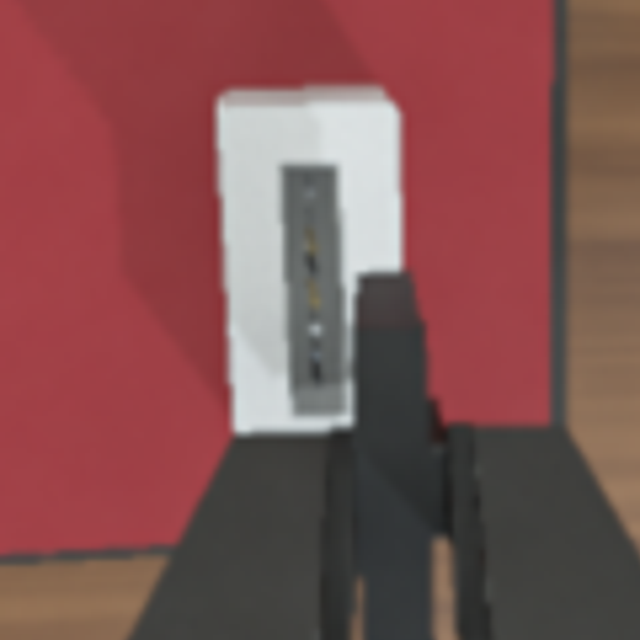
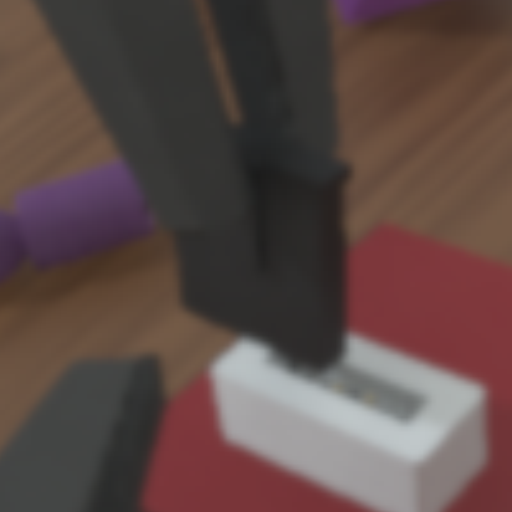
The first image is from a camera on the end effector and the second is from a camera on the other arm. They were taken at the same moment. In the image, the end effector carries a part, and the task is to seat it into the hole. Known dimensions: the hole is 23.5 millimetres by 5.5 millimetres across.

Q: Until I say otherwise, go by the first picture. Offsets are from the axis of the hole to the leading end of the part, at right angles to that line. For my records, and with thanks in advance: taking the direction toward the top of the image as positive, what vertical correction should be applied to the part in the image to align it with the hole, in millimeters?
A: +7.7 mm
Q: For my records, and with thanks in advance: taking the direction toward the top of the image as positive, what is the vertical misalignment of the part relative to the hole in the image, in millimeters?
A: -7.7 mm
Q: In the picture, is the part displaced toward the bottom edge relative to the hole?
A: Yes
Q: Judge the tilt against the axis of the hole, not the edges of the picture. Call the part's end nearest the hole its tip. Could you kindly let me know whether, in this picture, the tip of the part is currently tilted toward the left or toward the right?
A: The tip is tilted toward the right.
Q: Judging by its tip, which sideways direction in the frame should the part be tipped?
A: Left
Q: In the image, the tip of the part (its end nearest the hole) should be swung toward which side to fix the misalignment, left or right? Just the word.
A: left
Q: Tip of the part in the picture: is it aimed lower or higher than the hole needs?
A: lower
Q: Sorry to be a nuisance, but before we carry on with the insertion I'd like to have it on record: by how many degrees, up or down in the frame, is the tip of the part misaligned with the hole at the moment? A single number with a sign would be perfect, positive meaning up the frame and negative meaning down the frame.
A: -2°
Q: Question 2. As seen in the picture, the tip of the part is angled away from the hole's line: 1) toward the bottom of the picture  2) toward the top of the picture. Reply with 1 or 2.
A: 1
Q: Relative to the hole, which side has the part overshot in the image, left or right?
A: Right
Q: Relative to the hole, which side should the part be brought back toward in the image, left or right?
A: Left
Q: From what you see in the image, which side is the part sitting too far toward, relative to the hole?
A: The right
